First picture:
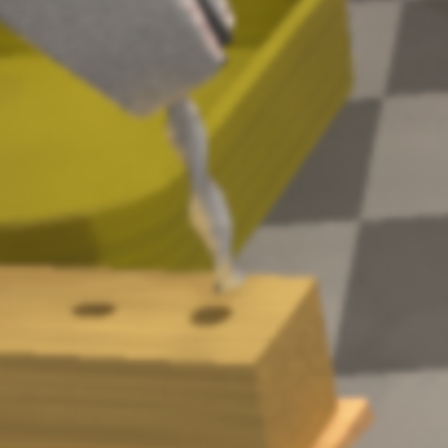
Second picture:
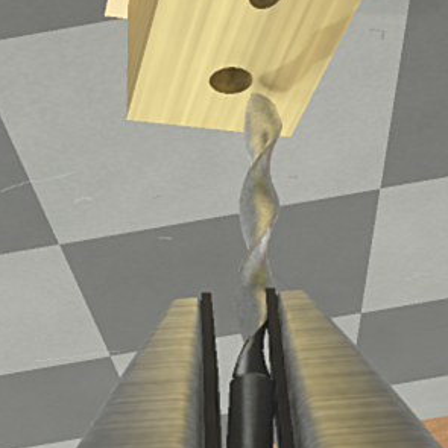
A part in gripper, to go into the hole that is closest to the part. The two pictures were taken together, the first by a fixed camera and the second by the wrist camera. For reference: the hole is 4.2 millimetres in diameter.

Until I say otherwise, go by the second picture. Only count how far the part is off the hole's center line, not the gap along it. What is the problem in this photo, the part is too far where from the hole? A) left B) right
B
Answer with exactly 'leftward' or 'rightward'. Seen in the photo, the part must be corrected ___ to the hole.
leftward
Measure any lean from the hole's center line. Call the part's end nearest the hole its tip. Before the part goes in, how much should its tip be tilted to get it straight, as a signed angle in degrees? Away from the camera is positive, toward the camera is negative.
-4°
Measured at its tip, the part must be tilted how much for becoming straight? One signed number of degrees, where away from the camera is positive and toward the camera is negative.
-4°
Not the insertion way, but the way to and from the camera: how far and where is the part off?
2 mm too far from the camera
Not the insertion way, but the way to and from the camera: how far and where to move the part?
2 mm closer to the camera
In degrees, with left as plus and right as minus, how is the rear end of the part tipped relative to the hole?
+5°
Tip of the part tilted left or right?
Right
